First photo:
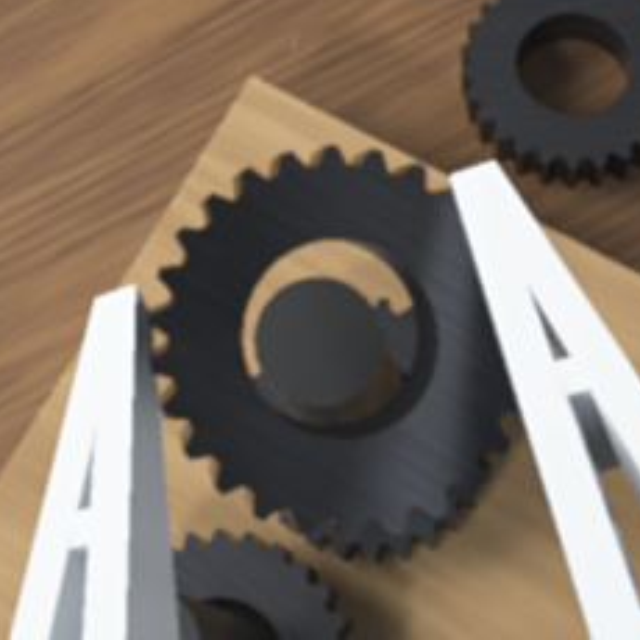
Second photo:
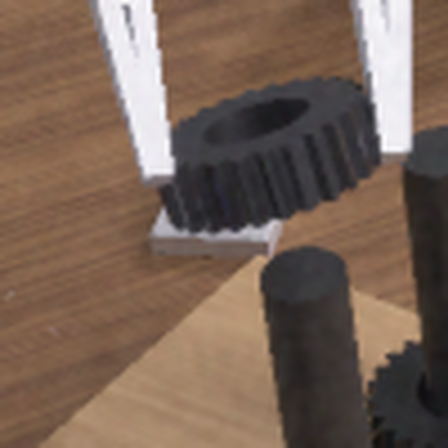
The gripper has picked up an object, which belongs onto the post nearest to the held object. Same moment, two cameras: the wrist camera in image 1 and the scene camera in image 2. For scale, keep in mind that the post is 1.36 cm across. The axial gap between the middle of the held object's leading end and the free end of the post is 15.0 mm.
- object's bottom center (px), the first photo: (326, 331)
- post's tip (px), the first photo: (317, 340)
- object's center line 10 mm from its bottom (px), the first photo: (339, 338)
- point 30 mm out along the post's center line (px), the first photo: (276, 264)
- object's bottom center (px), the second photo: (276, 186)
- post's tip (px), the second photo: (303, 274)
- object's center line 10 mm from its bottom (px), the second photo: (257, 126)
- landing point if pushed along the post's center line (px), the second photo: (288, 264)
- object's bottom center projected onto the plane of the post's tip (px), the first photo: (343, 364)

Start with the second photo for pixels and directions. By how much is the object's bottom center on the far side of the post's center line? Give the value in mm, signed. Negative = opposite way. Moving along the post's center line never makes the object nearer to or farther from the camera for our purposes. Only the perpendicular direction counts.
+3

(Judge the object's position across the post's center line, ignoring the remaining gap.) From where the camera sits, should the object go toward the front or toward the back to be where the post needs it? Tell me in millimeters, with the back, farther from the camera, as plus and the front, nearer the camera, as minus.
-3 mm

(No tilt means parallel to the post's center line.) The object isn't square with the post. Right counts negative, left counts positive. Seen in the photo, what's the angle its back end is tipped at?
9.3°

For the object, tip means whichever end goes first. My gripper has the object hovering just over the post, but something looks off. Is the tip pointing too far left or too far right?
Too far right.

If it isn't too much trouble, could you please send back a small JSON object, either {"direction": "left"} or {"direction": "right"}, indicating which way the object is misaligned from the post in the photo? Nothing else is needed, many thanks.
{"direction": "left"}

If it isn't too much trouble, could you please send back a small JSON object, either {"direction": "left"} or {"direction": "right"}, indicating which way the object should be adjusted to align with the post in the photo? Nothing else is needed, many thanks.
{"direction": "right"}

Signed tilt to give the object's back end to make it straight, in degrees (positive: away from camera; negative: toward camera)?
-18.1°
